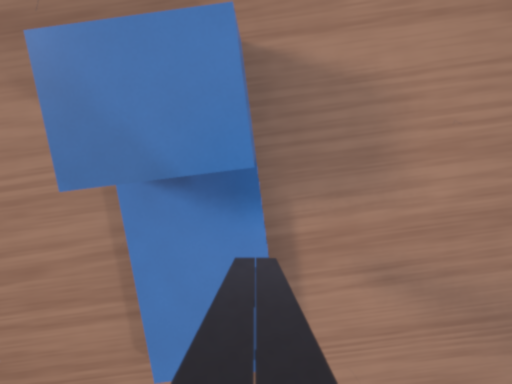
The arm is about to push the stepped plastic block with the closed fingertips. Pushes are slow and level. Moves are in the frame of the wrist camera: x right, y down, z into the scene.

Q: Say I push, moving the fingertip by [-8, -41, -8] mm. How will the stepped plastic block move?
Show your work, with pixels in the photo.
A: The push goes from [255, 267] to [229, 132].
In the photo, it goes mostly up.
The center of mass is at [180, 165]. Projected to the push's height, it's at [165, 175].
The push's line passes right of the center of mass.
Pushing up, right of the center of mass, turns it counterclockwise.
Answer: It slides, and turns counterclockwise by about 10° (seen from above).
